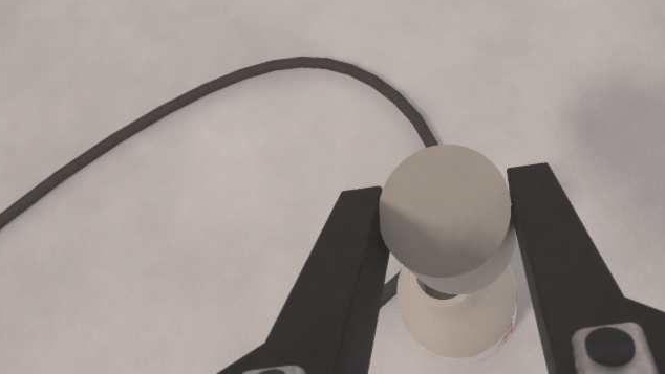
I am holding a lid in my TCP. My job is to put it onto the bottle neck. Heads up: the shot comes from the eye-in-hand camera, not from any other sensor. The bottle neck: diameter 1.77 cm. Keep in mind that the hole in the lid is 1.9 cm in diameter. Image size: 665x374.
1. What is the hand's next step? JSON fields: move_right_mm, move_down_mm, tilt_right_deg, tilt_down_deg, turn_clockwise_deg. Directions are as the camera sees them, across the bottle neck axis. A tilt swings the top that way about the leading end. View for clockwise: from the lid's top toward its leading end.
{"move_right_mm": -6.9, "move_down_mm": 0.1, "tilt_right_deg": 3, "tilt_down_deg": 0, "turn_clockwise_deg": 0}
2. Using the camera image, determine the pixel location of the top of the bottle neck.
(443, 269)
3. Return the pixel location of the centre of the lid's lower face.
(458, 233)
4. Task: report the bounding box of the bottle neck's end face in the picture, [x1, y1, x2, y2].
[409, 233, 478, 306]
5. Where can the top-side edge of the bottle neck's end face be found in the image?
(443, 233)
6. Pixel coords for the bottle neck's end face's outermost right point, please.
(478, 268)
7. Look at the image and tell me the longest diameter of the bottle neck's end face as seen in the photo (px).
73
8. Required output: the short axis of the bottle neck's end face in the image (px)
69
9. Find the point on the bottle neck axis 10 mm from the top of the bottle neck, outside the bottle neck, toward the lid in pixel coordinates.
(438, 261)
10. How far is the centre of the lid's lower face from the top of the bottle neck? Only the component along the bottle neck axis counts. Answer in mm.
Hard to tell from nearly end-on: about 25 to 41 mm. A side view would help.
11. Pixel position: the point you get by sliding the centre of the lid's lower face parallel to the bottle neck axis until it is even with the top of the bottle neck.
(470, 268)
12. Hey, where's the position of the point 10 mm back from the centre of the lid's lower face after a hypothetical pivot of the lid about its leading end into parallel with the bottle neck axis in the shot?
(453, 220)
